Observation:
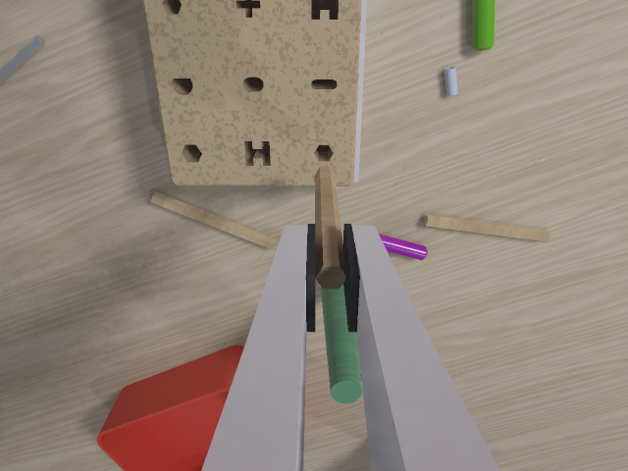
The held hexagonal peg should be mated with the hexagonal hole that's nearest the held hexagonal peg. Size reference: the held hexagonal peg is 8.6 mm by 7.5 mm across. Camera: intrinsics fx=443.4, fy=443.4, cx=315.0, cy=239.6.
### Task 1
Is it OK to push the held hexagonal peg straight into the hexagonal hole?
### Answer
Yes. It's lined up and straight, so slide it straight in.
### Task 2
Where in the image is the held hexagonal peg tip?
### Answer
(324, 174)
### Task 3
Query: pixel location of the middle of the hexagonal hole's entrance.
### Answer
(323, 153)
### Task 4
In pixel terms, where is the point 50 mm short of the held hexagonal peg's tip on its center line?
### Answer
(327, 224)
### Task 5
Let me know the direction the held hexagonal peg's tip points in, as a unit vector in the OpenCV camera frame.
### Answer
[0.00, -0.46, 0.89]
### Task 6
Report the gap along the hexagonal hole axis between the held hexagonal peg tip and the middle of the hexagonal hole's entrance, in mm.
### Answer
30.5 mm
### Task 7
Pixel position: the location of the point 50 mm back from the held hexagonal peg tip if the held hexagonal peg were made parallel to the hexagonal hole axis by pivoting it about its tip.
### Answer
(327, 224)
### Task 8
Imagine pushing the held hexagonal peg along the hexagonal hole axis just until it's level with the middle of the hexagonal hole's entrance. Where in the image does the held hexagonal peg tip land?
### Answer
(323, 154)
